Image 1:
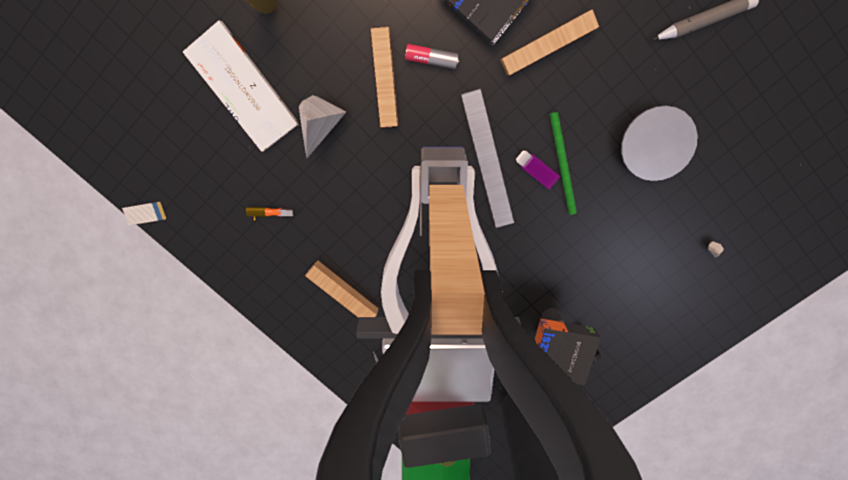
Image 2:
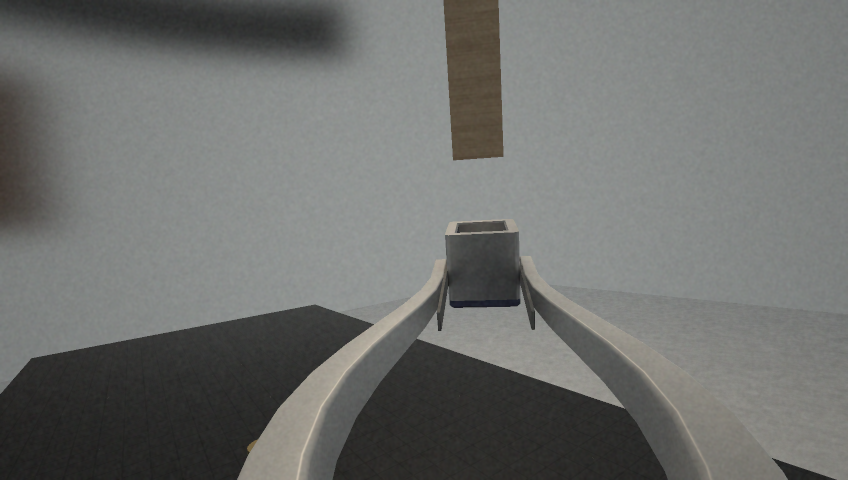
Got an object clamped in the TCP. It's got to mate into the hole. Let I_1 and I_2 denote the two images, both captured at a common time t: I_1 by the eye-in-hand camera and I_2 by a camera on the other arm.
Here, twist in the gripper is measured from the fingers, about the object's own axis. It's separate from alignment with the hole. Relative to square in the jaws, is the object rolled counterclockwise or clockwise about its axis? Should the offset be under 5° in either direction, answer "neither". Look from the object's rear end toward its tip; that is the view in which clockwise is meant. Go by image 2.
neither
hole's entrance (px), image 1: x=444, y=182
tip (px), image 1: x=445, y=200
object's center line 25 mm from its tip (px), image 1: x=448, y=223
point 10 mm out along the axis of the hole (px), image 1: x=444, y=189
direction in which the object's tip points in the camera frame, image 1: [0.00, -0.48, 0.88]
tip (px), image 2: x=478, y=157
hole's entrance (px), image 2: x=481, y=226
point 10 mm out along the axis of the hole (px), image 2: x=479, y=198
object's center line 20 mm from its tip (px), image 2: x=475, y=97
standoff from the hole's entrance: 24 mm
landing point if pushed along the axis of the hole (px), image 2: x=481, y=226
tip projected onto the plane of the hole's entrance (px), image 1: x=444, y=182
